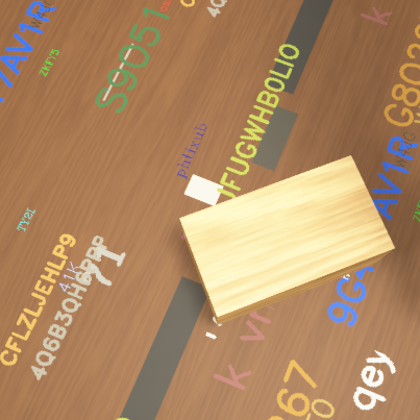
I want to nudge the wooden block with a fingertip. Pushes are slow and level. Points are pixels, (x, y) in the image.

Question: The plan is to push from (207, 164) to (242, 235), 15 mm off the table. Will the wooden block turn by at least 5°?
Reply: Yes.
